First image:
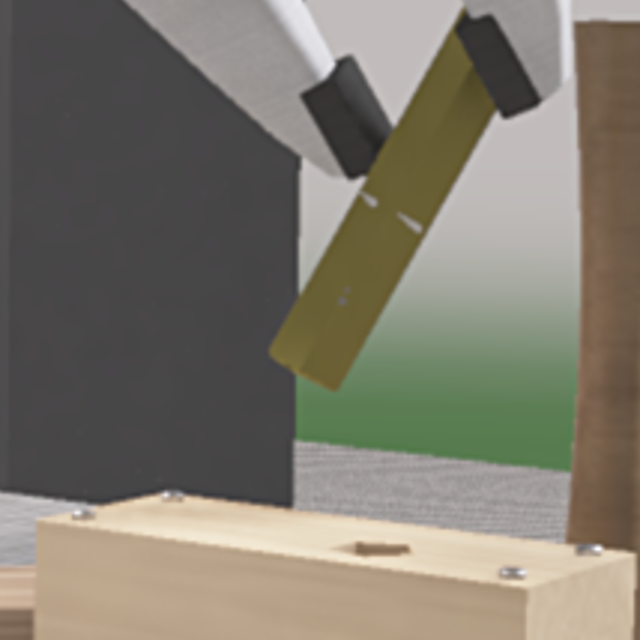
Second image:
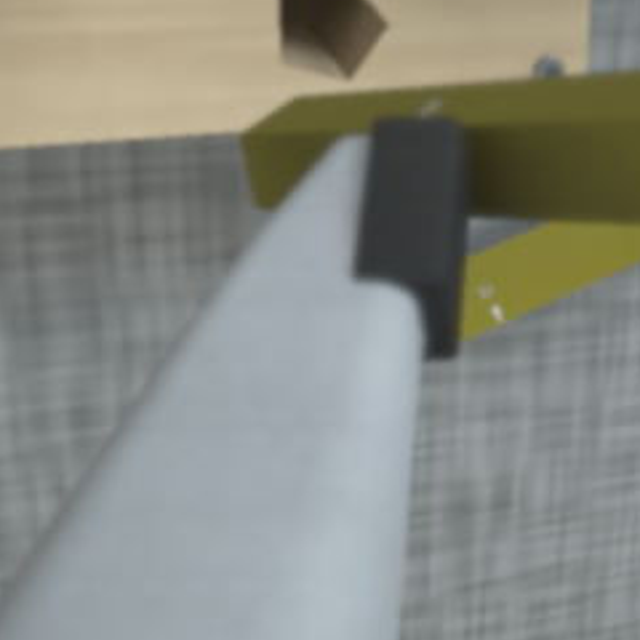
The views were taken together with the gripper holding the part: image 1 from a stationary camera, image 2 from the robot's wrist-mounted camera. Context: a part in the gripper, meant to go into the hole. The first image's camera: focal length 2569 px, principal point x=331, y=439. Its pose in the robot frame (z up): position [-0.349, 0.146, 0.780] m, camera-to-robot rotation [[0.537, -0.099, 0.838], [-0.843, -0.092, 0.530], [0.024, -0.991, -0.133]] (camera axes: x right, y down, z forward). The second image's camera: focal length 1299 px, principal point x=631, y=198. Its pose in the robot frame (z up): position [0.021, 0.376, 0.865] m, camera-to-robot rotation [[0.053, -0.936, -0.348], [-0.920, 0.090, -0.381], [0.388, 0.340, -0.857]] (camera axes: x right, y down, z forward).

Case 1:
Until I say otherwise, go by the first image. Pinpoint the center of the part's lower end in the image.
x=302, y=374
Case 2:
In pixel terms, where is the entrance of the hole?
x=373, y=549
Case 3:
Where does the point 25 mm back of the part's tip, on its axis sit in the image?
x=384, y=230
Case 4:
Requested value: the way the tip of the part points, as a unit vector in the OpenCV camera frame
[-0.49, 0.86, 0.10]
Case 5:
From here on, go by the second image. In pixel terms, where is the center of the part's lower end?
x=289, y=159
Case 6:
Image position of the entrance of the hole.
x=329, y=27
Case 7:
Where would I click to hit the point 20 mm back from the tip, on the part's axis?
x=406, y=158
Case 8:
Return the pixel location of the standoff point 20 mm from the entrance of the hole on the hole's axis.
x=364, y=70
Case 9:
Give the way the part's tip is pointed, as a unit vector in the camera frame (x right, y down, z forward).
[-0.71, -0.01, 0.70]
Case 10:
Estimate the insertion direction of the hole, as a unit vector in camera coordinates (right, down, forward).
[-0.39, -0.34, 0.86]
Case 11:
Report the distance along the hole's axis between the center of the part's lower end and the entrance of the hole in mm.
27 mm
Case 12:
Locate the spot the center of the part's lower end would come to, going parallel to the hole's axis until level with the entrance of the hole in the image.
x=252, y=88
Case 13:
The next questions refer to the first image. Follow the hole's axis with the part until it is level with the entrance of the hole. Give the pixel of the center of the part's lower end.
x=298, y=548
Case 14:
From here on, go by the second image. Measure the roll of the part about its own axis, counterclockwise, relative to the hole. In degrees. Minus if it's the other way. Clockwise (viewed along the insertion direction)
6
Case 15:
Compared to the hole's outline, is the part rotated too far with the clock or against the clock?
against
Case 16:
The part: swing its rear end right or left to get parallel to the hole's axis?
Left
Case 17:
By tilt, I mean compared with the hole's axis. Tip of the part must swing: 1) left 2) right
2
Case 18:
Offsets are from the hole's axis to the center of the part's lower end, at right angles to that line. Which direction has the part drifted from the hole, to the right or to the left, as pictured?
It has drifted to the left.
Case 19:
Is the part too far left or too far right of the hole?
left
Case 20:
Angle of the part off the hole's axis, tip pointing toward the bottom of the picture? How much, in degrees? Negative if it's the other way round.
14
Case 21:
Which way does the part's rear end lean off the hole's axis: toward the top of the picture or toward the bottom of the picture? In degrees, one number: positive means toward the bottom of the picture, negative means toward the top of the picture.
-14
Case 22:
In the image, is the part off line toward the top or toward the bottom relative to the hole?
Toward the bottom
